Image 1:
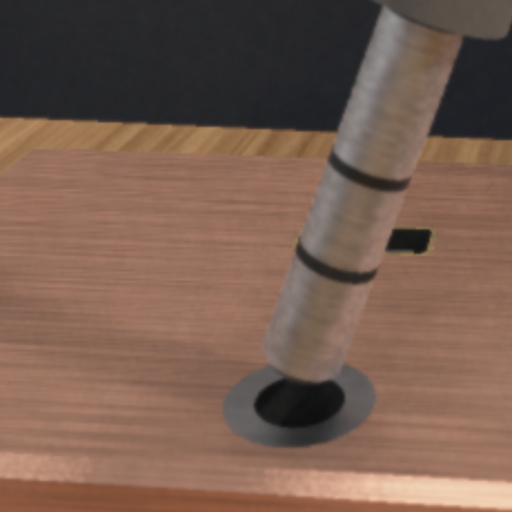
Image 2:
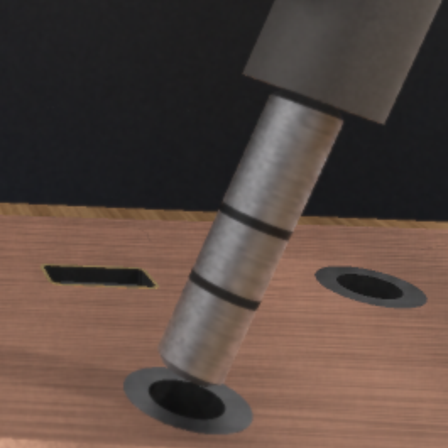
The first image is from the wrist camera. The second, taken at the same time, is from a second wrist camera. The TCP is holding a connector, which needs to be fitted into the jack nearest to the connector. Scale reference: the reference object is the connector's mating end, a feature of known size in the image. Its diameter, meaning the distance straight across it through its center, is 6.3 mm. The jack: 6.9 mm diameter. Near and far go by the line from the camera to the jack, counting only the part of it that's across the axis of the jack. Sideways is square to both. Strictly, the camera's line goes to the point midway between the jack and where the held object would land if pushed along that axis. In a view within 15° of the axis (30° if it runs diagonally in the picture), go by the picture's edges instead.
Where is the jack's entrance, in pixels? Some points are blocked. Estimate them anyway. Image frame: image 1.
(299, 401)
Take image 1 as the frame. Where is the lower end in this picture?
(297, 366)
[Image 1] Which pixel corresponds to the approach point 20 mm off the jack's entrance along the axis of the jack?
(292, 152)
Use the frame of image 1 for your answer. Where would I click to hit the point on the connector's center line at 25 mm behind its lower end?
(406, 66)
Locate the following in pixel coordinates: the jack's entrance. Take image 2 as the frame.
(186, 399)
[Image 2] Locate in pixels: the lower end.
(185, 373)
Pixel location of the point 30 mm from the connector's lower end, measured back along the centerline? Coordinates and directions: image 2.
(310, 98)
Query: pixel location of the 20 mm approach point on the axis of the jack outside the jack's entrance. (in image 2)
(202, 210)
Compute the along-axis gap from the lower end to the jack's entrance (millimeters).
3 mm
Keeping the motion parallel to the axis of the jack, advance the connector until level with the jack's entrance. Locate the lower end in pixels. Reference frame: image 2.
(183, 398)
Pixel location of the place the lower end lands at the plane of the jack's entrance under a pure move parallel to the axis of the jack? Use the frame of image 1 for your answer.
(298, 399)
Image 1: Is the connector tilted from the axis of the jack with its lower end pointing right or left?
Left
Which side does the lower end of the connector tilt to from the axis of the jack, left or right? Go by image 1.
Left
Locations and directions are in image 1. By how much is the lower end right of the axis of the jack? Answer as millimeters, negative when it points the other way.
0
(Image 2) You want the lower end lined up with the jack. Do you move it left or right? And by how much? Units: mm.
0 mm
